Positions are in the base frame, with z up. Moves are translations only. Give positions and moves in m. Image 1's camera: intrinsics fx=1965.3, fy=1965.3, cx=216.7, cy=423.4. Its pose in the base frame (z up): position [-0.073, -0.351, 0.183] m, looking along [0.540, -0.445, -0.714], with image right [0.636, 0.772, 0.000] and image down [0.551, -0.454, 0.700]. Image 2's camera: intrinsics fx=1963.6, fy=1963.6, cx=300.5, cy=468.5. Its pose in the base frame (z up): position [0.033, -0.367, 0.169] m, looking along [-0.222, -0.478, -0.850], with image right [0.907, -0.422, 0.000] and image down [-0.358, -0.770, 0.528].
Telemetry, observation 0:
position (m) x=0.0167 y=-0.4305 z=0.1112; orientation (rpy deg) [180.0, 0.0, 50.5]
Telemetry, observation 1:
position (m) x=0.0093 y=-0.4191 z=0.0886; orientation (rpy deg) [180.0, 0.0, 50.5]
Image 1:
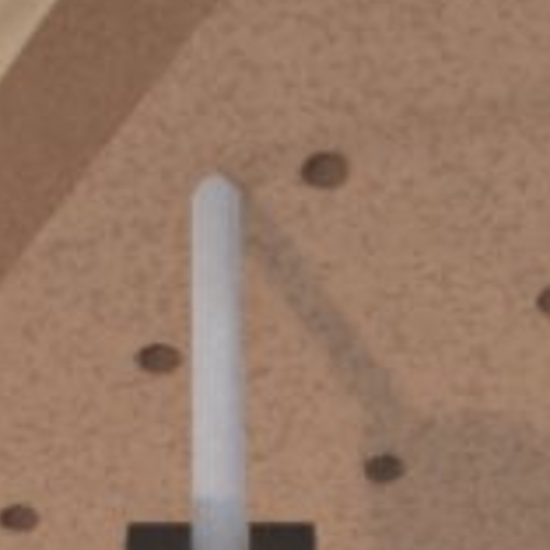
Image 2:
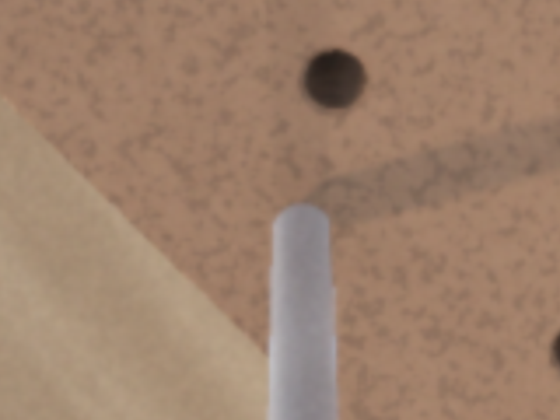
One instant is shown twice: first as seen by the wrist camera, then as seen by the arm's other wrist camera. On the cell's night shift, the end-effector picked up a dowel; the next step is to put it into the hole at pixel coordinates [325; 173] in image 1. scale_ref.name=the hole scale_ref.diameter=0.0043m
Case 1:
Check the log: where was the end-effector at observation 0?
x=0.0167 y=-0.4305 z=0.1112
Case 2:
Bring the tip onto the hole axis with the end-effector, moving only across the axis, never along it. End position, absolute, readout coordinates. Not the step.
x=0.0154 y=-0.4114 z=0.0886
